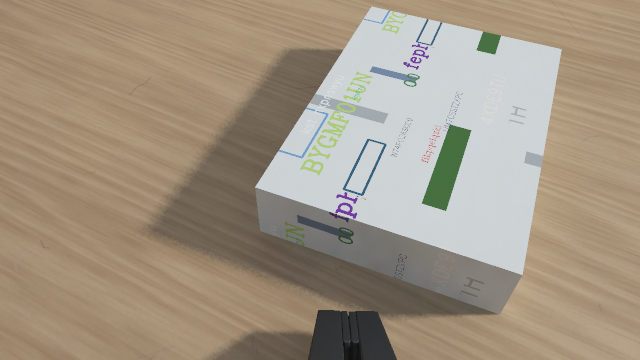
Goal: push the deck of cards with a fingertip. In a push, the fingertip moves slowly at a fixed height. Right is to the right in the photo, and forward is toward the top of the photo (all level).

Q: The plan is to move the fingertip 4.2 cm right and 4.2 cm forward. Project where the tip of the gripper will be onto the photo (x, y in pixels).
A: [484, 196]

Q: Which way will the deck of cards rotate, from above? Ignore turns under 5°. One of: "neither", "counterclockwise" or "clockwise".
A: counterclockwise

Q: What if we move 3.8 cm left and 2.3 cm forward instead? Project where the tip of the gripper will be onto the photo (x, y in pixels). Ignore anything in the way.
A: [203, 246]
